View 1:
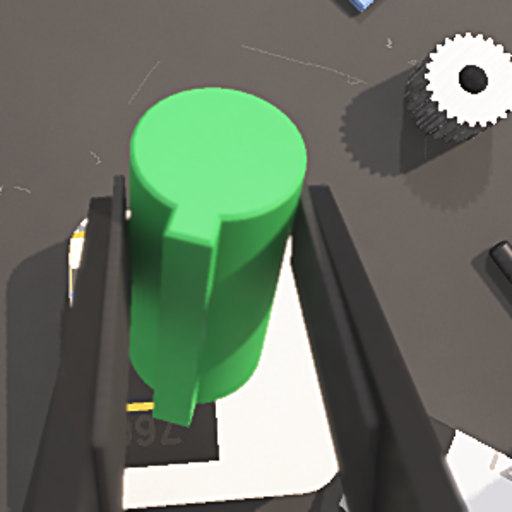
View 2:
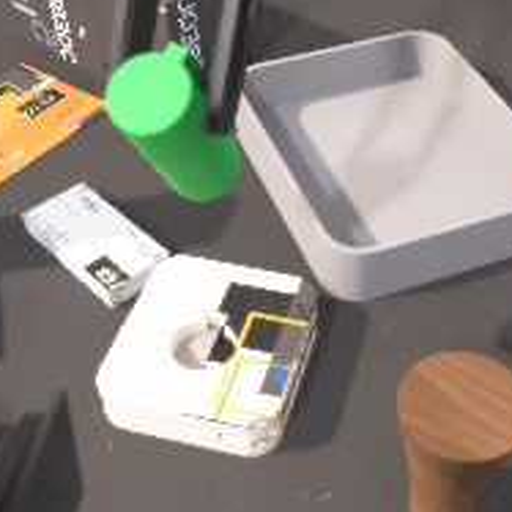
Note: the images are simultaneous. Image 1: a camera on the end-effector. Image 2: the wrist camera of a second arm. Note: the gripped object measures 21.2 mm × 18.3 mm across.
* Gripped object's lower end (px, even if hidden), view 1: [195, 340]
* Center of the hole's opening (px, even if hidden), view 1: [207, 323]
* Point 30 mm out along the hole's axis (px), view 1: [217, 321]
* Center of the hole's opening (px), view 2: [203, 344]
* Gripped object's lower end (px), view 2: [204, 166]
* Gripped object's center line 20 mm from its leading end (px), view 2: [177, 131]
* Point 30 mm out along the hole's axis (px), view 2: [193, 275]
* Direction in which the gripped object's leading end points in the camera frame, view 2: [0.16, 0.24, 0.96]
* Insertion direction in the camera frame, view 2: [-0.01, 0.67, 0.74]
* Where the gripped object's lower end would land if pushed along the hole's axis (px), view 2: [225, 341]
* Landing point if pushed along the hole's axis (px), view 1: [179, 339]
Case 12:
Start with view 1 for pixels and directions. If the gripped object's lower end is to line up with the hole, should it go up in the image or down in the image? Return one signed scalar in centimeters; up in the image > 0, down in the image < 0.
0.32
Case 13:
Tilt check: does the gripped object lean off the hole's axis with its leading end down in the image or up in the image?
Down
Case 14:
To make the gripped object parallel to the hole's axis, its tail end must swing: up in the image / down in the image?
Down
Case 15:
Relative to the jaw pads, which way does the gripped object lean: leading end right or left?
Left
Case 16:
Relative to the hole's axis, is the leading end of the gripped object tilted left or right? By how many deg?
1° left
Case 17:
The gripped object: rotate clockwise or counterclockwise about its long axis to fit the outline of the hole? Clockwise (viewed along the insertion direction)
Counterclockwise
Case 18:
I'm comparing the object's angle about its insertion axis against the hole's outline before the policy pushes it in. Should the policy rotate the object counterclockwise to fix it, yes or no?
Yes.
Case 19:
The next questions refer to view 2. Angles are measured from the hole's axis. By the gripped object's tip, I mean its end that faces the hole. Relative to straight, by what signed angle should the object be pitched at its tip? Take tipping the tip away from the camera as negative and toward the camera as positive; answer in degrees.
+26°
